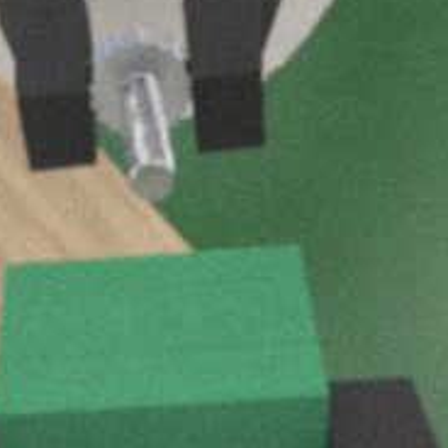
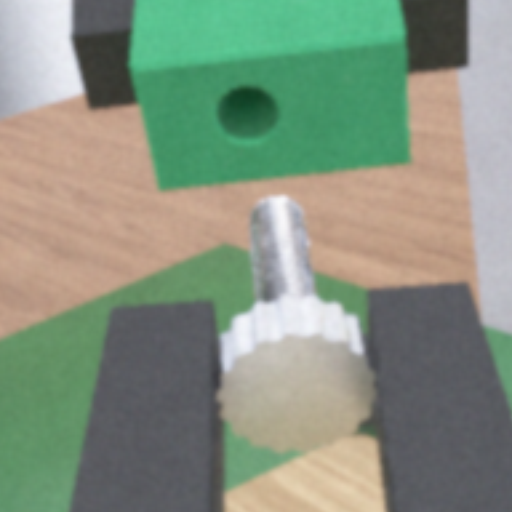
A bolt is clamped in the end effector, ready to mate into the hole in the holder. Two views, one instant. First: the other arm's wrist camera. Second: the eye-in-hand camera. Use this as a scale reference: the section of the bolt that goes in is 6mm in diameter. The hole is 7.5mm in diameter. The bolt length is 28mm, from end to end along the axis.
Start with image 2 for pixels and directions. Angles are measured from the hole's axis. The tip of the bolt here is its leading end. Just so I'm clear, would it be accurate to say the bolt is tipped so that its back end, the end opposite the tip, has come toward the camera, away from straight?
Yes
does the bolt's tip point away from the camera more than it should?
yes
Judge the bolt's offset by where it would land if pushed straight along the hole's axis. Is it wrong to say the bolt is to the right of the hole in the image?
No
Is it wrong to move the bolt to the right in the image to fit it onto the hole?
Yes
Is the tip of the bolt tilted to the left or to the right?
The tip is tilted to the left.
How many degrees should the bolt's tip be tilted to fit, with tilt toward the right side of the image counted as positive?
2°
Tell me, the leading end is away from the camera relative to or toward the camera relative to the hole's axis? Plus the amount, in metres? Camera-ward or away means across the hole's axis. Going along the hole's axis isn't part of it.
Toward, 0.003 m
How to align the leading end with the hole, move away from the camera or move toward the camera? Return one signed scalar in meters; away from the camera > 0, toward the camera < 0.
0.003
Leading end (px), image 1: [152, 181]
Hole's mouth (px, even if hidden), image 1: [185, 309]
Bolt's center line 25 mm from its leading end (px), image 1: [139, 82]
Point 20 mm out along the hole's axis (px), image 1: [177, 214]
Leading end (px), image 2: [276, 219]
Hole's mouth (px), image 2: [247, 115]
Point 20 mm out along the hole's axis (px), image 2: [250, 216]
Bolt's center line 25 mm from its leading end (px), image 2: [295, 376]
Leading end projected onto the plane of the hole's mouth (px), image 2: [269, 95]
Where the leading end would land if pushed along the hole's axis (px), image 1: [158, 294]
